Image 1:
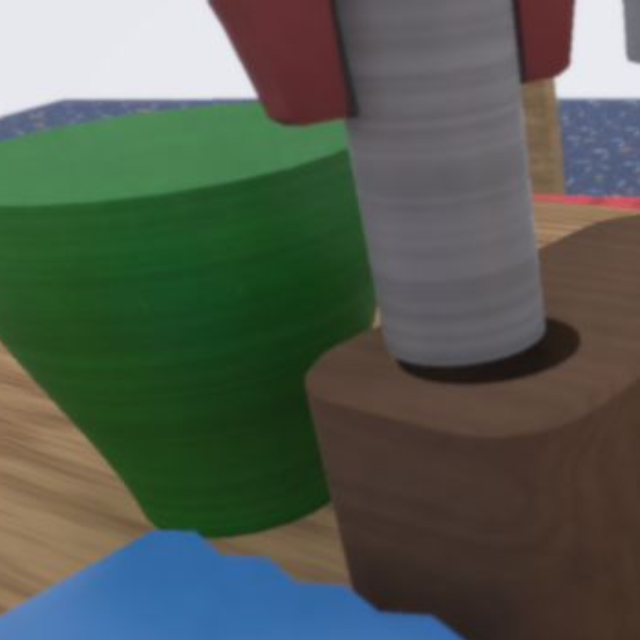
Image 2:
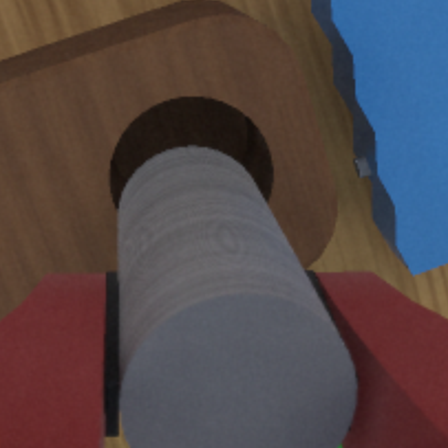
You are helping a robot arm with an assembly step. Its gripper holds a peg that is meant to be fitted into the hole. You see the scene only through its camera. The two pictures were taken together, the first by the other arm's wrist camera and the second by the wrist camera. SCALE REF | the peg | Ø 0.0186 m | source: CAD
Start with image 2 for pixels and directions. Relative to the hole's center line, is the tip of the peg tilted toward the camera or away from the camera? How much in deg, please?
0°
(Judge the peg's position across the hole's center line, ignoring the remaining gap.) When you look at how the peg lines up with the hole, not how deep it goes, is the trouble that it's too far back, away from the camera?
Yes
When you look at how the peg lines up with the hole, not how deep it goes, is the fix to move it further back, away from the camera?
No
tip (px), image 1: (465, 334)
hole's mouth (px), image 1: (489, 346)
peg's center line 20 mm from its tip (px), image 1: (439, 156)
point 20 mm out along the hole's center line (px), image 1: (464, 165)
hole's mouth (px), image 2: (191, 177)
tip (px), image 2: (190, 217)
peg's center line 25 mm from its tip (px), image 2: (209, 287)
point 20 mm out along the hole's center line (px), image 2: (206, 224)
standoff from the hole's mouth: 0 mm
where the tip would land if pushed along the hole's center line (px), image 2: (190, 216)
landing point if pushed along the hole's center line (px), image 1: (465, 335)
